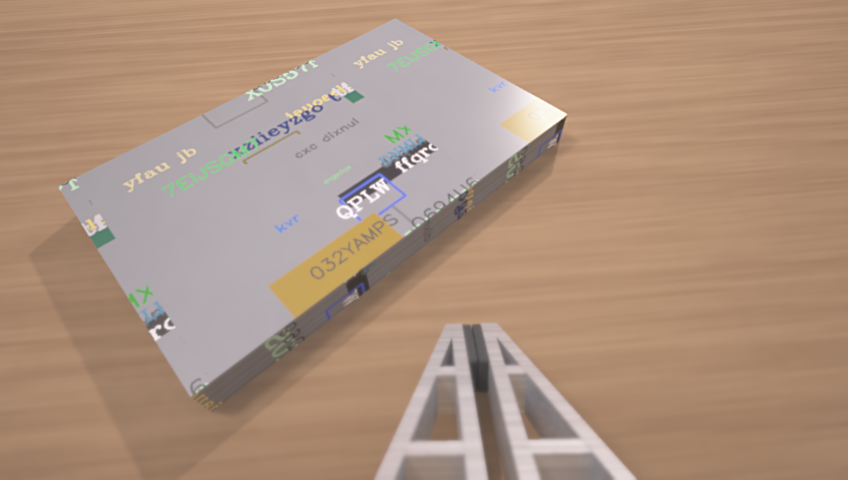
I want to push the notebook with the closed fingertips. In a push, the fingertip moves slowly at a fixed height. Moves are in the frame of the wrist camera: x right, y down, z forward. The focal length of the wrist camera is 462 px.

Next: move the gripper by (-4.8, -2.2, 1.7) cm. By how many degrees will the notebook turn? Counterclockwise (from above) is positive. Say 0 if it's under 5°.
-16

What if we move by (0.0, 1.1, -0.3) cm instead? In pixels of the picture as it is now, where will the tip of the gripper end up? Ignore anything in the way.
(472, 382)
